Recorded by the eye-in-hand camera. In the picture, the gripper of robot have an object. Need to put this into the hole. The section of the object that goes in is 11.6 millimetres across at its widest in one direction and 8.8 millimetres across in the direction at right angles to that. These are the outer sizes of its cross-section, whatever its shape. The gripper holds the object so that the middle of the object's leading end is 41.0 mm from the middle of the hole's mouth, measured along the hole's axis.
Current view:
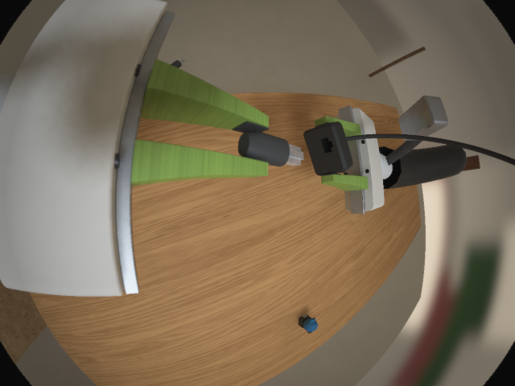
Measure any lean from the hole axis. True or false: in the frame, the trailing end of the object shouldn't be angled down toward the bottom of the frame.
False
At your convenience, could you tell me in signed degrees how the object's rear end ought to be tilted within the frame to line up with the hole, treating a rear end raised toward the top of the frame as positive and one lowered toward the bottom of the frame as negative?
-23°
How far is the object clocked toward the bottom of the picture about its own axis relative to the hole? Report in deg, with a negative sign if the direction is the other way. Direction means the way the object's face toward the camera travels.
+4
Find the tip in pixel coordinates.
(297, 156)
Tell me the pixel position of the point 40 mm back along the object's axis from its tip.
(247, 144)
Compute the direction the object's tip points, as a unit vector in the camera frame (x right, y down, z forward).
[0.79, 0.03, 0.61]
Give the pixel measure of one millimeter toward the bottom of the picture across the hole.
1.2
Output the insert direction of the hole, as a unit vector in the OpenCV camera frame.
[0.73, -0.37, 0.57]
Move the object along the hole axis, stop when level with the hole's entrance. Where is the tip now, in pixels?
(325, 145)
